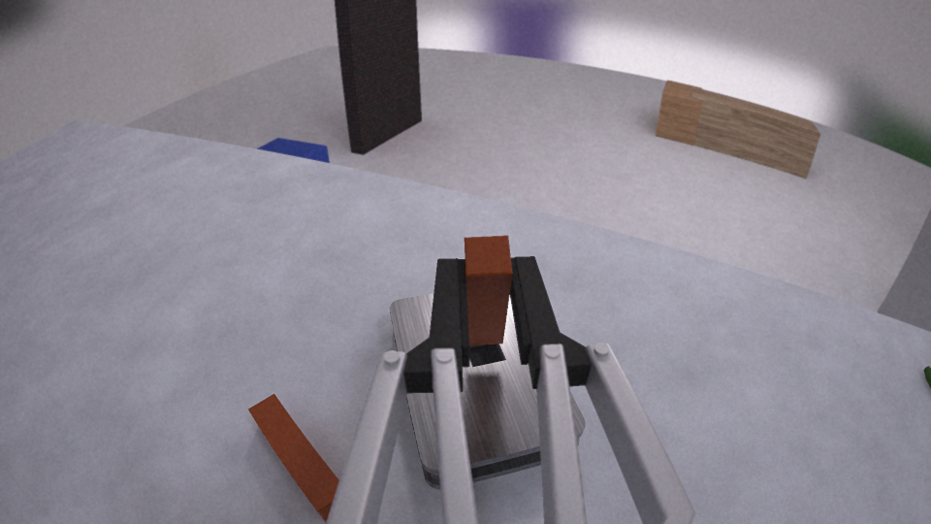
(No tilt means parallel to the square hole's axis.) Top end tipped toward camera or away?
toward
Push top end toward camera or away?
away
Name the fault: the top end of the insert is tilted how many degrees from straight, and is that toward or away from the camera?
22 degrees toward the camera
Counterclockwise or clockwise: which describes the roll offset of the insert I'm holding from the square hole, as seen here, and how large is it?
Clockwise, 13°.
